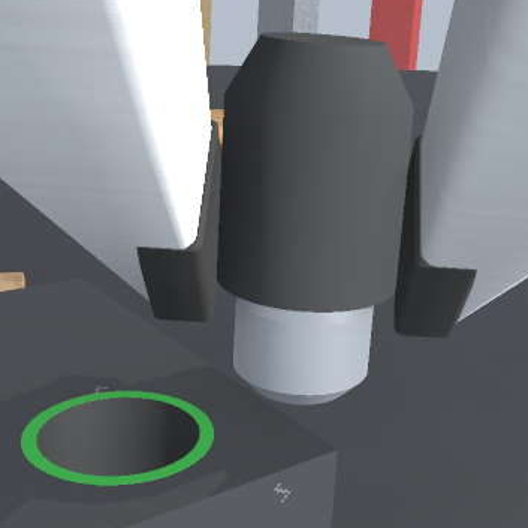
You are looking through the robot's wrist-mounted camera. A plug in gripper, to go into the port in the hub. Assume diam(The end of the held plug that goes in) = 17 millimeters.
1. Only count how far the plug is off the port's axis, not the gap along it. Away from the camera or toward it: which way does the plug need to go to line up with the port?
toward
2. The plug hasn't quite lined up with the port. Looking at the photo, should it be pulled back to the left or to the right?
It should be pulled back to the left.
